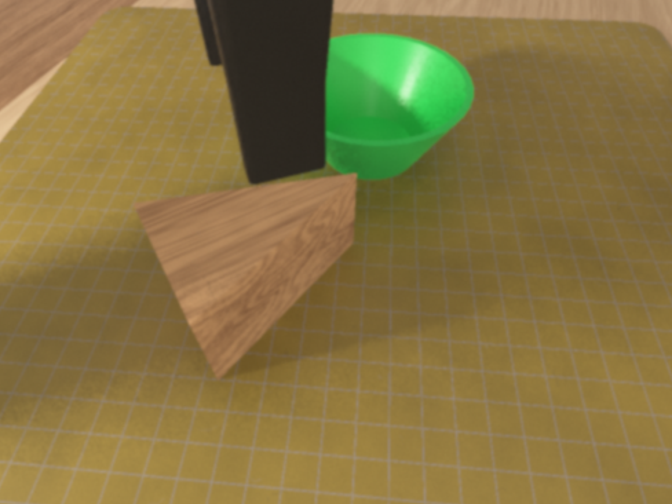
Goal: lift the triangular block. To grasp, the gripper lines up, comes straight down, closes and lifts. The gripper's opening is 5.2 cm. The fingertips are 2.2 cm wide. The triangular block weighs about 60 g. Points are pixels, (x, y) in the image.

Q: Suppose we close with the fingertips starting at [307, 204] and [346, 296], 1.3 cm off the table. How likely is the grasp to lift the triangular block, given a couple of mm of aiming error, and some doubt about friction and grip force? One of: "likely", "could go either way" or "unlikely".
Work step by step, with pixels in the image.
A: Way in: clear.
The fingers overlap it by 3.0 cm from their tips.
Width at the pads: 1.8 cm
Once gripped, the pads press on it about 20° from head-on.
Weight: about 60 g
Center of mass: [240, 262], 3.6 cm horizontally from the middle of where it's gripped
The pads can hold that.
Answer: likely
